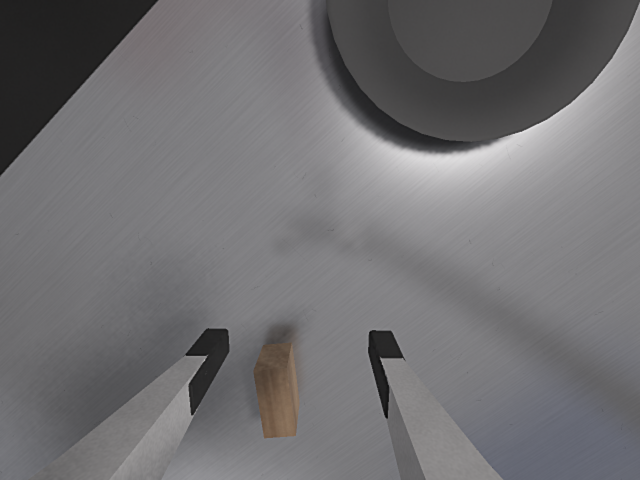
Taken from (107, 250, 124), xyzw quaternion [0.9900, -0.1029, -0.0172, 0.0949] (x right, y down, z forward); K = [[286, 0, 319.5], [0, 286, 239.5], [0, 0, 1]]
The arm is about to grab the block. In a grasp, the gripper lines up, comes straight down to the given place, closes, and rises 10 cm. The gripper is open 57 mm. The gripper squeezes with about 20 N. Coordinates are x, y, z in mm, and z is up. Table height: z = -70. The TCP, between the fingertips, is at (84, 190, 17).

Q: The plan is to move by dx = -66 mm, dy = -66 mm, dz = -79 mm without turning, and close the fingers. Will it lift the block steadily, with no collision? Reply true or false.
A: false
